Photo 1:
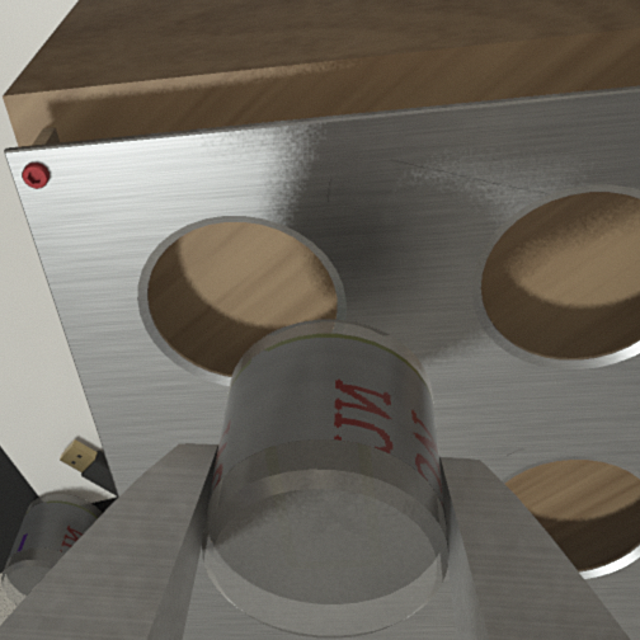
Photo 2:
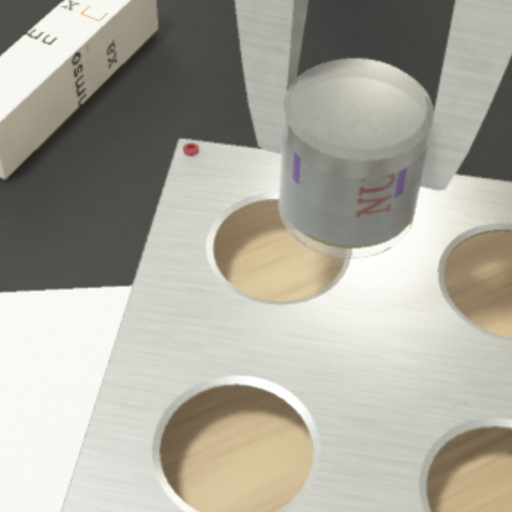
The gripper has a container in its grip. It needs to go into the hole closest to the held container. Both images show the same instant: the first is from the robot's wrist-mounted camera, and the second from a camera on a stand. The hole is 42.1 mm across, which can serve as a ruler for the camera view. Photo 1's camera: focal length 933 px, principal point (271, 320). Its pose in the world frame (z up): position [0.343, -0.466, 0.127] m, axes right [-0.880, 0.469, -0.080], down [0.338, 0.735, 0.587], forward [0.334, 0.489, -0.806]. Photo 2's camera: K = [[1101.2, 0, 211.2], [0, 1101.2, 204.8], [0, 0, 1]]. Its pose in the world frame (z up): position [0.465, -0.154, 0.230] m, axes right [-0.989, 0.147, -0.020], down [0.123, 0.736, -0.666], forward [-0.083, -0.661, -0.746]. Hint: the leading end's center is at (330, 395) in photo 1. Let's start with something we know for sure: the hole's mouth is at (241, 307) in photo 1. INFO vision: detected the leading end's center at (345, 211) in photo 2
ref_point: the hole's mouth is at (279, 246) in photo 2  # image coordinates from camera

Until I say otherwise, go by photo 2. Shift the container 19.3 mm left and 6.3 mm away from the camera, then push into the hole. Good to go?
Yes. It's already straight, so go ahead.
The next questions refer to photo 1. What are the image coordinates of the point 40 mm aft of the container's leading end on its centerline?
(324, 554)
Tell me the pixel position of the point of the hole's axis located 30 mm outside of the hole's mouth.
(224, 396)
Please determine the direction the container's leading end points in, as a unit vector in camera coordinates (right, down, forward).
[0.07, -0.57, 0.81]
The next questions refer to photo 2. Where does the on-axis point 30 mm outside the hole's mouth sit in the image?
(281, 181)
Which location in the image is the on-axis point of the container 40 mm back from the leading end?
(357, 110)
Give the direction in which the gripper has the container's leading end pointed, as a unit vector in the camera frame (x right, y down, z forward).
[0.01, 0.68, 0.74]
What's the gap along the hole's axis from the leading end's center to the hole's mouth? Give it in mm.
26.0 mm
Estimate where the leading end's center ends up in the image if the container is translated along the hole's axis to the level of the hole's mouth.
(339, 266)
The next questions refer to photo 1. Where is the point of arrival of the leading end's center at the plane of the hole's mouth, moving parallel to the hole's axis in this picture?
(333, 318)
